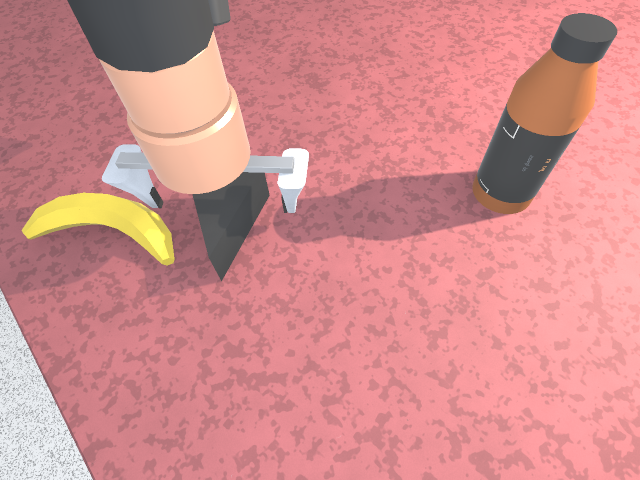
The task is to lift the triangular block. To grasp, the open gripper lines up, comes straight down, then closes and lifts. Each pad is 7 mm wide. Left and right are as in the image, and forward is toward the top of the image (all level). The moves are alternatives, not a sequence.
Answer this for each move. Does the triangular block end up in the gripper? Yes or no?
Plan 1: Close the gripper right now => Yes
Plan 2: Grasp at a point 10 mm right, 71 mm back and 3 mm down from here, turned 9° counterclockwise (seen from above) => No
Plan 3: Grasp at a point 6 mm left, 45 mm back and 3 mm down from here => Yes
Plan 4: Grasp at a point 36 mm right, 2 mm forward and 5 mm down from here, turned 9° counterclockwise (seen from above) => No
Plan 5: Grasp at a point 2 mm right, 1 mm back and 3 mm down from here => Yes
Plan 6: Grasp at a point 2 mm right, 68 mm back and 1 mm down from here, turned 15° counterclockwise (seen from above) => No
